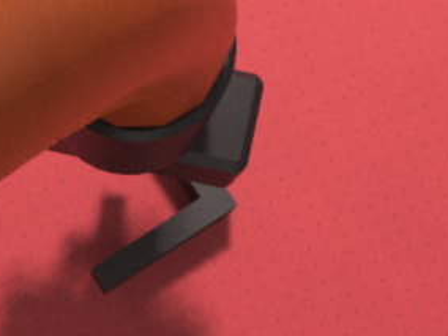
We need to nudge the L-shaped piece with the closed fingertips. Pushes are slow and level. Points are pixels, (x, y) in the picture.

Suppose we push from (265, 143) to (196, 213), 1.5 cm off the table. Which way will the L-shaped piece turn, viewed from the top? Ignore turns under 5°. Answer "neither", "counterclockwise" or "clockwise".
clockwise
